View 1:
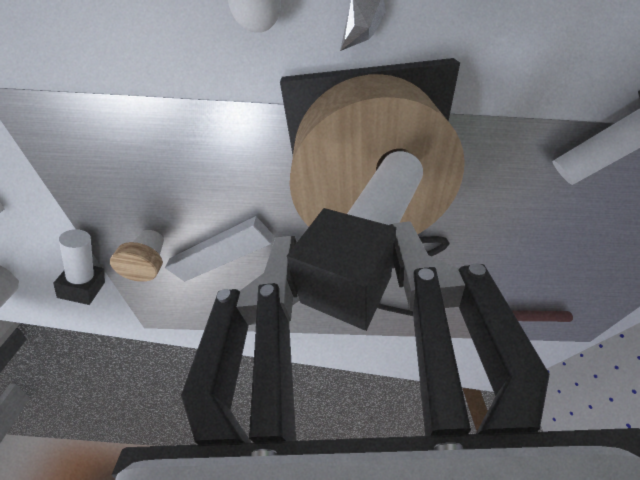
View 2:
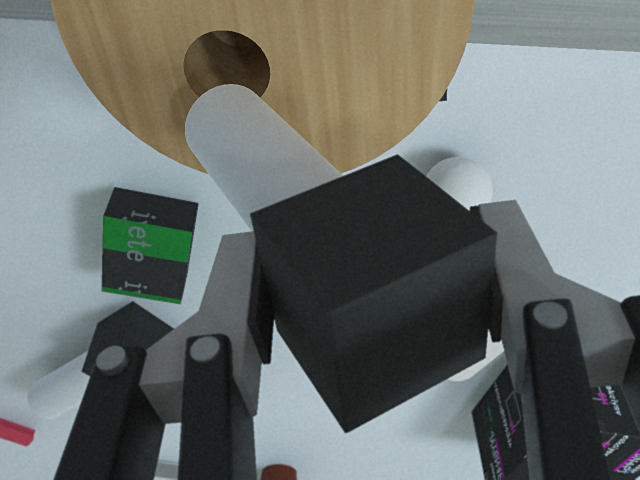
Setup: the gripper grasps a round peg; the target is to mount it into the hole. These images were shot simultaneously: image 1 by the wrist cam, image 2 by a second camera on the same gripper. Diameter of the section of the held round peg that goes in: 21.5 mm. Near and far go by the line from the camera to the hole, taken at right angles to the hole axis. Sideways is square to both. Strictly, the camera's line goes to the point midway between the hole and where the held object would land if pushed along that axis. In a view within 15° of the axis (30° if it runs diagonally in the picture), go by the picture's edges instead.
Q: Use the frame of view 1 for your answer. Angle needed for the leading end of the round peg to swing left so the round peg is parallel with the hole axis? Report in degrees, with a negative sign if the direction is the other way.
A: 28
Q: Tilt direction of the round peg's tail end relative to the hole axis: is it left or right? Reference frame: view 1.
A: Left
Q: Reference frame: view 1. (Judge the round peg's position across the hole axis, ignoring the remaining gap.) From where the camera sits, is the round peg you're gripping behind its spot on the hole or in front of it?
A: In front
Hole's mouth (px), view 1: (395, 166)
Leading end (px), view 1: (401, 170)
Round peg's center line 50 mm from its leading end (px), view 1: (364, 234)
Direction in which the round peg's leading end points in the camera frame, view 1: [0.48, -0.67, 0.57]
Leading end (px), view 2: (226, 125)
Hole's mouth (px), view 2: (227, 71)
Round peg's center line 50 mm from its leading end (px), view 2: (319, 229)
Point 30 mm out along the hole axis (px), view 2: (212, 136)
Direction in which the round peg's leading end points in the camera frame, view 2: [-0.47, -0.53, 0.71]
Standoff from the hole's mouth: 15 mm
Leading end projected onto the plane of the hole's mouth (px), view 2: (233, 93)
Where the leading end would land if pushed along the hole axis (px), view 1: (396, 156)
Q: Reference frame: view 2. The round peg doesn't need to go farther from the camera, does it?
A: No, it doesn't.
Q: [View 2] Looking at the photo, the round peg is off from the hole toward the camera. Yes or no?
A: No
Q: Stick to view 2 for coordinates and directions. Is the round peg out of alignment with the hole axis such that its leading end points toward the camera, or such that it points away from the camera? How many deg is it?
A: Away, 14°
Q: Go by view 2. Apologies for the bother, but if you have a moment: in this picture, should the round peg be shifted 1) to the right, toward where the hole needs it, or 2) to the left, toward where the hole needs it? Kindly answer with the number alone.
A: 2
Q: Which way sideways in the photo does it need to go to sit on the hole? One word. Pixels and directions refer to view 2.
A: left
